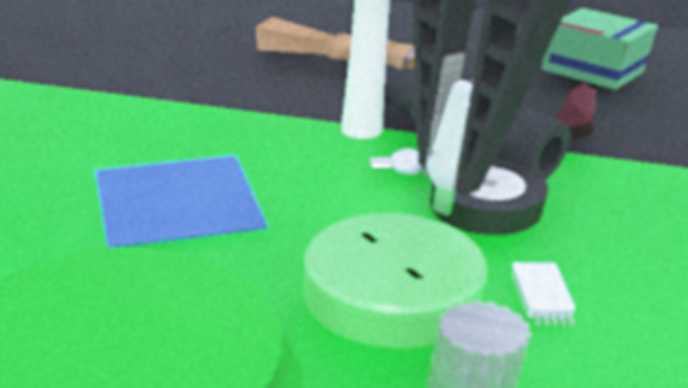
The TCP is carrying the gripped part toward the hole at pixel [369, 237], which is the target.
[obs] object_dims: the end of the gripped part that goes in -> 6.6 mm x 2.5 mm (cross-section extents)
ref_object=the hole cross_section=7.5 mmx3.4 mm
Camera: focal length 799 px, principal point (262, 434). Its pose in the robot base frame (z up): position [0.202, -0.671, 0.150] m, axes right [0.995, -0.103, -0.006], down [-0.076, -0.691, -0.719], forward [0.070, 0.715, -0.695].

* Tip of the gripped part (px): (441, 211)
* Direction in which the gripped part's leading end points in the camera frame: [-0.01, 0.70, 0.71]
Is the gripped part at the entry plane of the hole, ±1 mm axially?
Yes
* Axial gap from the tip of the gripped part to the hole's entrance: 0.5 mm
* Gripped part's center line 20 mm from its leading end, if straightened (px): (450, 154)
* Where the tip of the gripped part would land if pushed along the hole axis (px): (441, 212)
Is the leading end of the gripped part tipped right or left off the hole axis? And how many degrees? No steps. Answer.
1° left
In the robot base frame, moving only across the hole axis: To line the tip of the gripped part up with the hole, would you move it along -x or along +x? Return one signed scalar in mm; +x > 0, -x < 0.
-27.7
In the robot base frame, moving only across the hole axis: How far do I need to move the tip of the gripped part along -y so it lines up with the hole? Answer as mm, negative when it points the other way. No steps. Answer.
+13.6
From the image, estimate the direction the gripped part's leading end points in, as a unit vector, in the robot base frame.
[-0.01, 0.03, -1.00]
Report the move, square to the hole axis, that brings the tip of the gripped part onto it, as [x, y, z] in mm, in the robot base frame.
[-27.7, -13.6, 0.0]
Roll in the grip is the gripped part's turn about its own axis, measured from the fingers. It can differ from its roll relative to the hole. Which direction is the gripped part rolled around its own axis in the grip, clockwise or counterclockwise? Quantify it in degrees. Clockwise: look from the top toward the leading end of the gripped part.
Can't tell exactly from this view: probably between 10° counterclockwise and 58° counterclockwise. A closer look or another angle would help.
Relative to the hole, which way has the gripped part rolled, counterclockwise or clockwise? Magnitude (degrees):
Hard to tell from this view: somewhere between 0° and 48° counterclockwise. I'd look again from closer, or from another side.
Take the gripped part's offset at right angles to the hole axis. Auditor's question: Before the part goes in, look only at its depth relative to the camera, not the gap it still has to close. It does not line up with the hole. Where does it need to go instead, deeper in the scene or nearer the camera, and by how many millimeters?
Nearer the camera, 21.1 mm
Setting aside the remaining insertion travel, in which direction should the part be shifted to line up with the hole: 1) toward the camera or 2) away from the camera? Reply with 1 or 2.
1
